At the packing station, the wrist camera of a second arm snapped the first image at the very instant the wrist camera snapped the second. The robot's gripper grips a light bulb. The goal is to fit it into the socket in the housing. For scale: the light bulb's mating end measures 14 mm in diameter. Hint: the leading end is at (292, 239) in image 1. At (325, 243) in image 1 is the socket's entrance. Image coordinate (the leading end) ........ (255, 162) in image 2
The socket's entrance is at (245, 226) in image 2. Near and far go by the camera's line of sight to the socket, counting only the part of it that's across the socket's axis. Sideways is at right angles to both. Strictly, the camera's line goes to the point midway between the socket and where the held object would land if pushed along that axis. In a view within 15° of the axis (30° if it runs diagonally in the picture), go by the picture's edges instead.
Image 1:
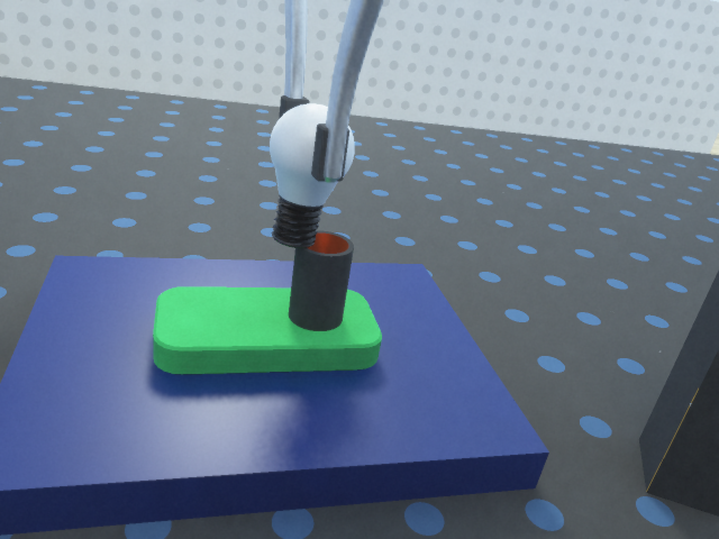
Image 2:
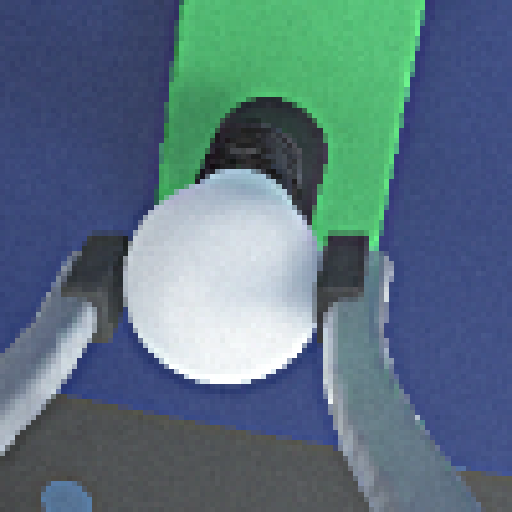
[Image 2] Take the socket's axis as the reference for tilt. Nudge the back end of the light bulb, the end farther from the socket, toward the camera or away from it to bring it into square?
Toward the camera
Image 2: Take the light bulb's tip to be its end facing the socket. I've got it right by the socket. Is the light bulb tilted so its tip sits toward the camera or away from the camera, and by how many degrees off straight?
Tip toward the camera, 5°
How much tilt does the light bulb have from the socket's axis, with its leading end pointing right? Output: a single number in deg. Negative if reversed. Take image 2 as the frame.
-2
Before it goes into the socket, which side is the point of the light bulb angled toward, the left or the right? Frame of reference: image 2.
It's angled toward the left.
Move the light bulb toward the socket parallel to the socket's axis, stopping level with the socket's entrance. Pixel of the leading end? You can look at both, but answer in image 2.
(255, 160)
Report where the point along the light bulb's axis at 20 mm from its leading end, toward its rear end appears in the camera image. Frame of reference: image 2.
(235, 240)
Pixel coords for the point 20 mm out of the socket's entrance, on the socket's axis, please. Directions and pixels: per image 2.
(223, 293)
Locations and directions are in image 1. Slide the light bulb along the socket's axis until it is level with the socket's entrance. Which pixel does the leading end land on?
(292, 241)
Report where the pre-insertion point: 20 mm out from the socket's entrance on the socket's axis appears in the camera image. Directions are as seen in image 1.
(333, 183)
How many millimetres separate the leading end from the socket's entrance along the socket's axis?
0.8 mm
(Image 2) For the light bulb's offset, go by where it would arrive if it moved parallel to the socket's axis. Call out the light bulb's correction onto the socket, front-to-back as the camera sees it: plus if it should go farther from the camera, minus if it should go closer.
+10.2 mm
